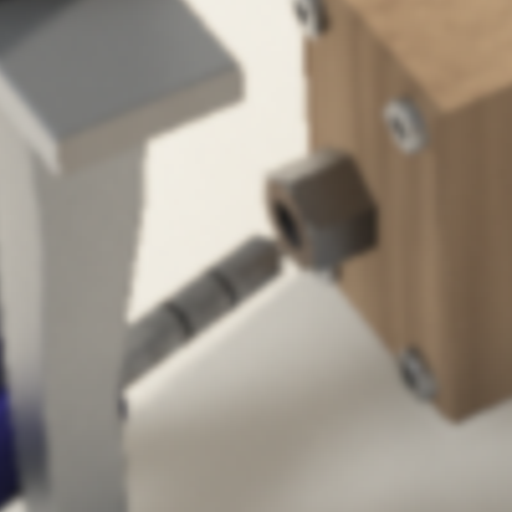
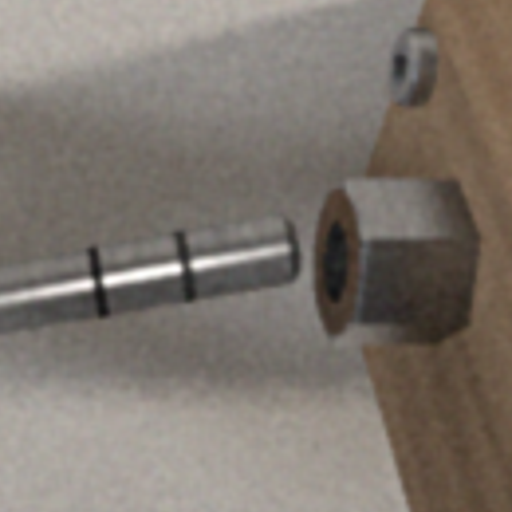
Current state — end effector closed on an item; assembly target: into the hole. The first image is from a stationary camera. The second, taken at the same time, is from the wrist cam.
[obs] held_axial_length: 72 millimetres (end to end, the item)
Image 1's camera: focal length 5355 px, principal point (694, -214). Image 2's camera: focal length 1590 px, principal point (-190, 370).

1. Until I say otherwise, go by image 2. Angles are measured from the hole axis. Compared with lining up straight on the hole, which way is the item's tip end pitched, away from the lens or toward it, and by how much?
Toward the lens, 10.8°
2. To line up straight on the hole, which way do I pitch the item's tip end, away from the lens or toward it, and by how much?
Away from the lens, 10.8°
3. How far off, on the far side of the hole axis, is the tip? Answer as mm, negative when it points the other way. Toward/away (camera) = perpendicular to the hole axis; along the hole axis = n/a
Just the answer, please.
2
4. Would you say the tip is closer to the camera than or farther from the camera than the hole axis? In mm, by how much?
2 mm farther
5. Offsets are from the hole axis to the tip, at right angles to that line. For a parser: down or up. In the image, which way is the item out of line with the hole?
up
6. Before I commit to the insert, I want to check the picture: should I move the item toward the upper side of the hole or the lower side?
Move it toward the lower side in the picture.
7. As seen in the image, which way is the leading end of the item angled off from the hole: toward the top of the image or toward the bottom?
top
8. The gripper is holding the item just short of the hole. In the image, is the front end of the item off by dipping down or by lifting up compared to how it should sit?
up
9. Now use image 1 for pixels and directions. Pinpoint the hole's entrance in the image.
(287, 224)
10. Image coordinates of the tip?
(272, 251)
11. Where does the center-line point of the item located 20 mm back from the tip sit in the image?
(154, 337)
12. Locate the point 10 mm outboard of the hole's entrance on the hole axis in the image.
(216, 255)
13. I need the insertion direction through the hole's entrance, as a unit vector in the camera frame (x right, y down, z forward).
[0.84, -0.34, 0.41]
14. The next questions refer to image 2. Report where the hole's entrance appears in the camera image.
(335, 262)
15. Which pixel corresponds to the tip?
(296, 246)
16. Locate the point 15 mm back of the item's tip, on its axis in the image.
(121, 278)
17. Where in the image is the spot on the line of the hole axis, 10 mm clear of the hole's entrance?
(217, 262)
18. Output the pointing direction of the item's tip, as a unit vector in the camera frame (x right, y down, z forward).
[0.96, -0.17, -0.21]
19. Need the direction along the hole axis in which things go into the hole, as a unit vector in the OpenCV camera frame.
[1.00, 0.00, -0.01]
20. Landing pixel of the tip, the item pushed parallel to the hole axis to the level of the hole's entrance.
(327, 246)
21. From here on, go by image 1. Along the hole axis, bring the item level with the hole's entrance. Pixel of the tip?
(291, 243)
